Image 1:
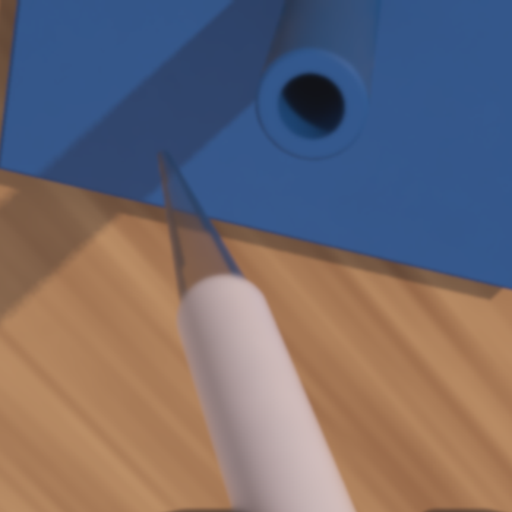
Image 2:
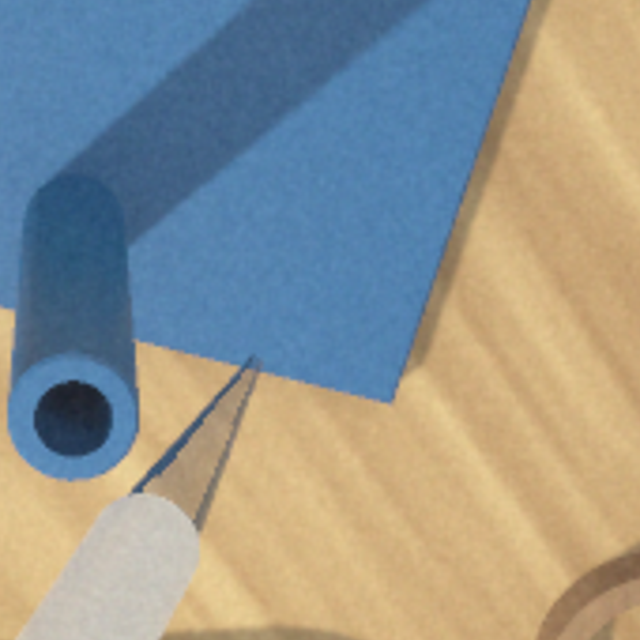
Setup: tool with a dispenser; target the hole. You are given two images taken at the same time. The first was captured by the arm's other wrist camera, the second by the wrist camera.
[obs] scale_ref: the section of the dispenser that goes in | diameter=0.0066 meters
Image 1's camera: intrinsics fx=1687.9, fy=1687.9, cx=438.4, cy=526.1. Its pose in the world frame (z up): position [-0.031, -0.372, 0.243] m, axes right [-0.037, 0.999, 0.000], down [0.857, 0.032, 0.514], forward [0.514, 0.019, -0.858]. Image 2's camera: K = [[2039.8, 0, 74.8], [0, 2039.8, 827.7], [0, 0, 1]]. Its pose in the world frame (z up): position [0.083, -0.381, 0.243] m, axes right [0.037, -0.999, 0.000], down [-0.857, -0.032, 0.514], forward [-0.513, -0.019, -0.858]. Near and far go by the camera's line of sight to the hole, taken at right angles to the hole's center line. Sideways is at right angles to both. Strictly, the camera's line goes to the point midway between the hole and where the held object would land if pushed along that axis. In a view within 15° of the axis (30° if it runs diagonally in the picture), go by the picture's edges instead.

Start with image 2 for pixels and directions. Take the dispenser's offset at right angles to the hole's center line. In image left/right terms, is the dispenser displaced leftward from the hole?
No
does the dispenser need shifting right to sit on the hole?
no
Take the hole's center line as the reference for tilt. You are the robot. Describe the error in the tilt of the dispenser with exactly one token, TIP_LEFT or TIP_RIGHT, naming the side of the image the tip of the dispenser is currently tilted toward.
TIP_RIGHT
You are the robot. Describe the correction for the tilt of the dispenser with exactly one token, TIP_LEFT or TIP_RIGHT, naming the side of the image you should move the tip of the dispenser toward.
TIP_LEFT
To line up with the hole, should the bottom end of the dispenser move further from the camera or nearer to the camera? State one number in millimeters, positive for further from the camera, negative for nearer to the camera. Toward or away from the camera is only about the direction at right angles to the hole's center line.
+3.1
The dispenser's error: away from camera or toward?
Toward the camera.
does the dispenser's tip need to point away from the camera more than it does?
no
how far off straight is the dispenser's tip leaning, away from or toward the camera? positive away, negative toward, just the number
+2°
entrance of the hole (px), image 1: [311, 106]
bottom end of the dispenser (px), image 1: [163, 155]
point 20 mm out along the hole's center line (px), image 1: [297, 170]
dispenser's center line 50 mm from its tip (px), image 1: [236, 356]
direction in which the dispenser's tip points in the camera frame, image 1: [-0.25, -0.50, 0.83]
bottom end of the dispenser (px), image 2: [255, 363]
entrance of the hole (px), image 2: [73, 419]
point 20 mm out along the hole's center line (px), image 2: [73, 505]
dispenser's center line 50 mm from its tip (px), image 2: [119, 589]
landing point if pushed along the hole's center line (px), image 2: [254, 362]
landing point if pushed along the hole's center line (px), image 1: [164, 154]
